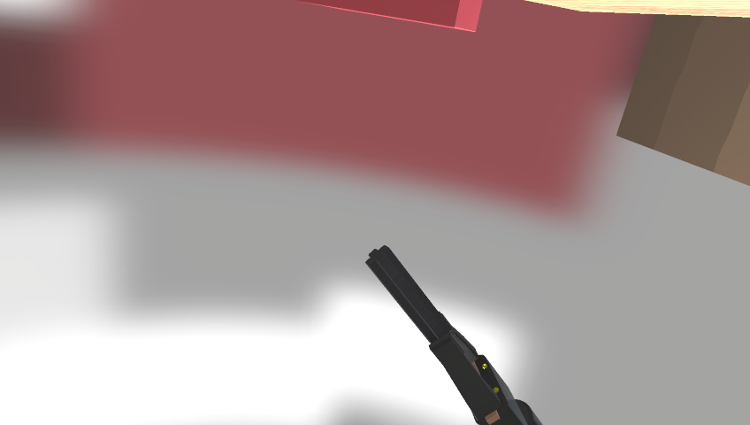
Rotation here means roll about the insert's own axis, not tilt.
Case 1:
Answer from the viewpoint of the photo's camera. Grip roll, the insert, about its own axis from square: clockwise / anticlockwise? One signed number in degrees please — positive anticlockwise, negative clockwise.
19

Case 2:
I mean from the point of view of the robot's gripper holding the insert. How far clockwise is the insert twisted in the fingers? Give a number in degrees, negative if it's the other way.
19

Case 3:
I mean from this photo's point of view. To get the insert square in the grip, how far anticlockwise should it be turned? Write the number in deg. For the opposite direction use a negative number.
-19
